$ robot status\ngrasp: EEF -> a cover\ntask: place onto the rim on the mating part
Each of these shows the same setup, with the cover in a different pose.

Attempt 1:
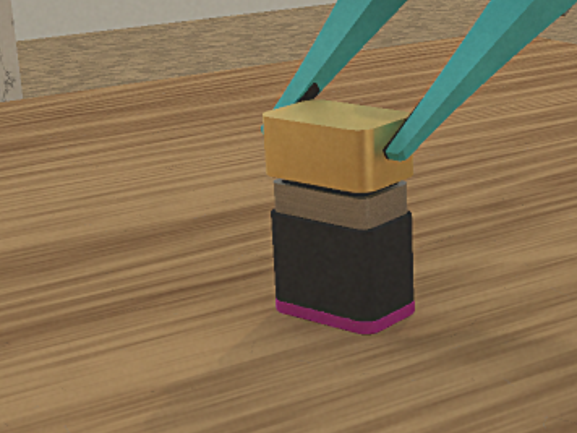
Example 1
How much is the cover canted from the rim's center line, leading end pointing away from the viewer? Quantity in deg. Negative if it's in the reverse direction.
0
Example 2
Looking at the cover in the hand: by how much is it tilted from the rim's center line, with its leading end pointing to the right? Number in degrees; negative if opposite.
0

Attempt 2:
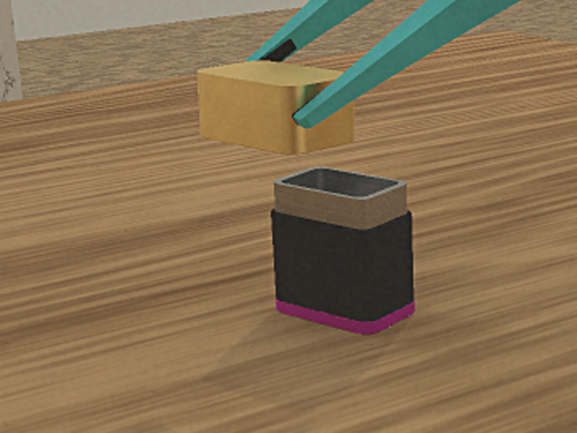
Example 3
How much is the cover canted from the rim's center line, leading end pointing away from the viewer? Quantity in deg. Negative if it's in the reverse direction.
-2
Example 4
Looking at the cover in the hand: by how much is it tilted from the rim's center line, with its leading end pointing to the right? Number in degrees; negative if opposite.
-1

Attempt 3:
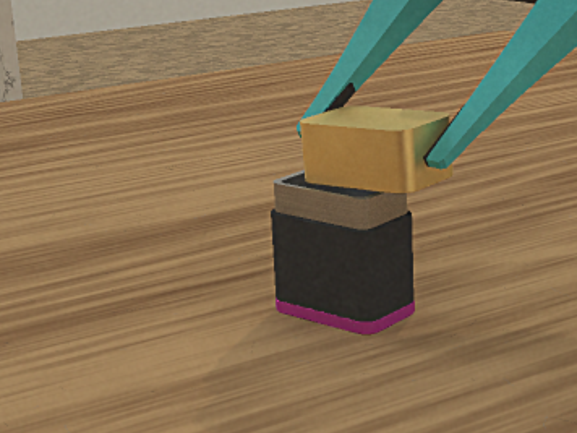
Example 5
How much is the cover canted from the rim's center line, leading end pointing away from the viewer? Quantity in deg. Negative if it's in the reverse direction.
-2
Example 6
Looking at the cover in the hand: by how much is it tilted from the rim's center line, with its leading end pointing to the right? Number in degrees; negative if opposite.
2

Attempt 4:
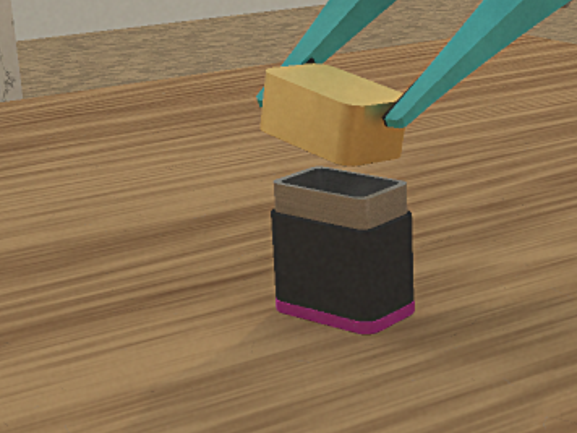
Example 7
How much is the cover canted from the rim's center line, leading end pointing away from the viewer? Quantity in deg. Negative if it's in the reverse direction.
3
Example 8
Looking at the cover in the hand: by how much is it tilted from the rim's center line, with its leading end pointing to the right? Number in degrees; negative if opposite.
-9

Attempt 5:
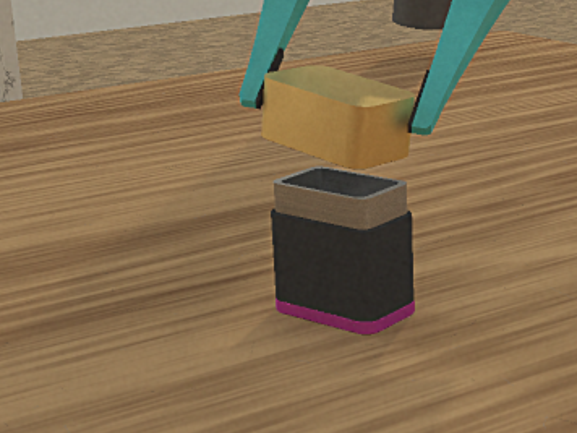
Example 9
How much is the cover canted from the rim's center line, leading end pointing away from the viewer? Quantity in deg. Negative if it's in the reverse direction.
3
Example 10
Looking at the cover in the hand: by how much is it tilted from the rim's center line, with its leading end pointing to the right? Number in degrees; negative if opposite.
-7

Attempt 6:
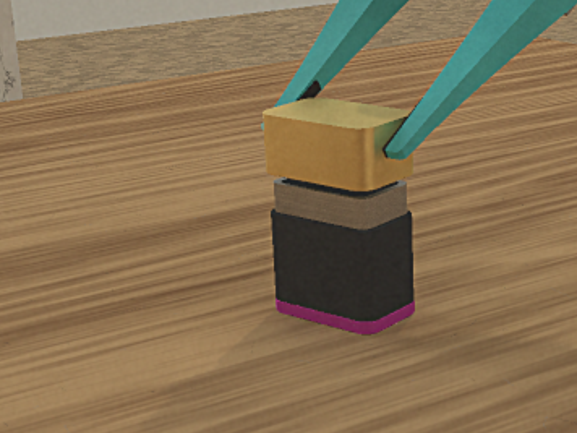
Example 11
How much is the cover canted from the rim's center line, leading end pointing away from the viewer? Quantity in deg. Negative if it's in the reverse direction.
0
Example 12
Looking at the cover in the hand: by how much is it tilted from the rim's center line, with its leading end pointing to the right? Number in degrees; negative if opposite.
0

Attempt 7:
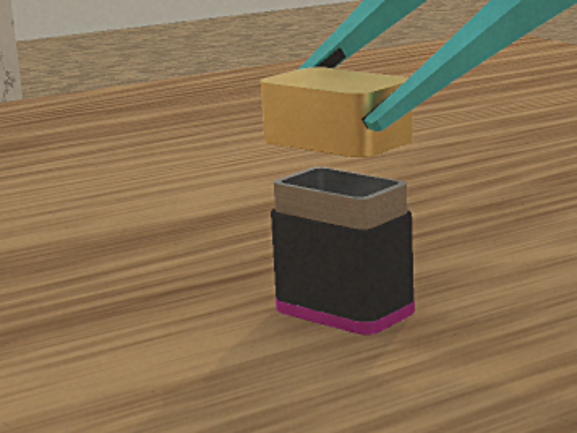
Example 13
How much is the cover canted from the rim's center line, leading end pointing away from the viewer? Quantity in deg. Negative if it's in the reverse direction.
0
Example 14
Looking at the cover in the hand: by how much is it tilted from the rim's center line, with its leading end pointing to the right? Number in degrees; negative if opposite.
0
